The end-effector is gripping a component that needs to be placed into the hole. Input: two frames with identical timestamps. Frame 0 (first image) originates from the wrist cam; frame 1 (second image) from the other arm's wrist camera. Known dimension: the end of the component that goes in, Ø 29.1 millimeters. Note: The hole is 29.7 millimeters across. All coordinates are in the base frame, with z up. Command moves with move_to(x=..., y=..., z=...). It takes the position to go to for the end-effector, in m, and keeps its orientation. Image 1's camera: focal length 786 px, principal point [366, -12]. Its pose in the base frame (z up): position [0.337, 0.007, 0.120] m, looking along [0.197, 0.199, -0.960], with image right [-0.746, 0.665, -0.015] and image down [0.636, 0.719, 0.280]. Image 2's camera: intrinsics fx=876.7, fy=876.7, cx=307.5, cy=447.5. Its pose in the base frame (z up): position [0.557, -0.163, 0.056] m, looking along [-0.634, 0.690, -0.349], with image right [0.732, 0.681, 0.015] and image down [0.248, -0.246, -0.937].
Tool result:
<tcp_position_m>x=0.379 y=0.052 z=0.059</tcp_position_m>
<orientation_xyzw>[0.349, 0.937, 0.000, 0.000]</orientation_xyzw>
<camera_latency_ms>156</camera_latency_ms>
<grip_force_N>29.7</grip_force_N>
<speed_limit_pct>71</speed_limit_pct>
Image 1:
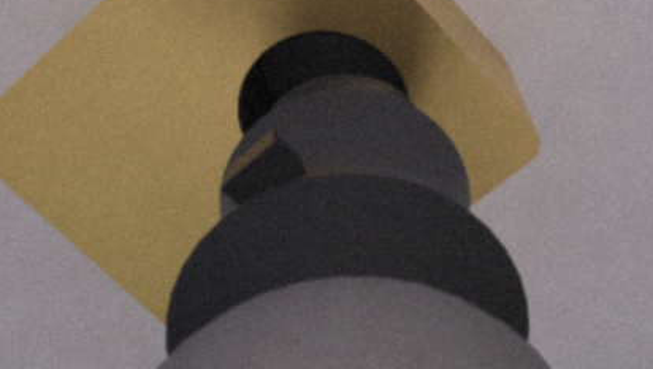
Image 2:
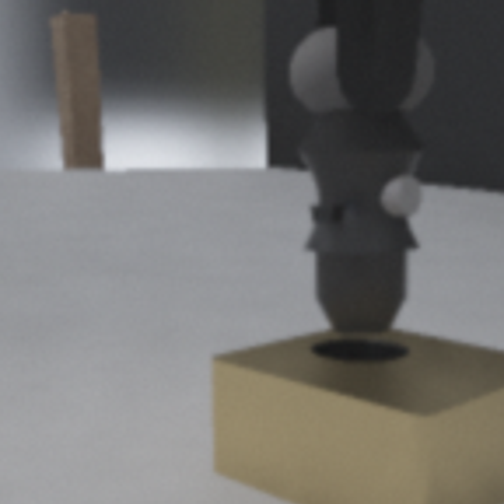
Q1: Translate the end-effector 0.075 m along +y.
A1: move_to(x=0.379, y=0.127, z=0.059)
